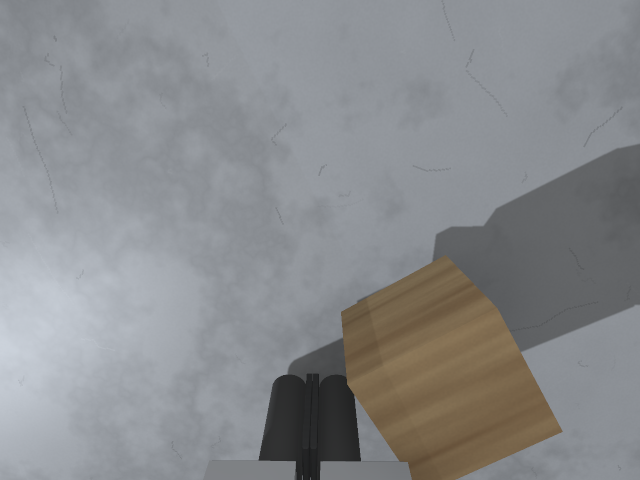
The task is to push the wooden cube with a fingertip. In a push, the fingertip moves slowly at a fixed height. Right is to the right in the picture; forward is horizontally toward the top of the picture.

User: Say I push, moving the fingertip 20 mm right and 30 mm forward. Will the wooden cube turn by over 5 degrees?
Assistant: Yes

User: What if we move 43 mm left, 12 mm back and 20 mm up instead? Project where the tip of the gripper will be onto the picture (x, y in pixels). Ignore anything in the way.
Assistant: [177, 461]
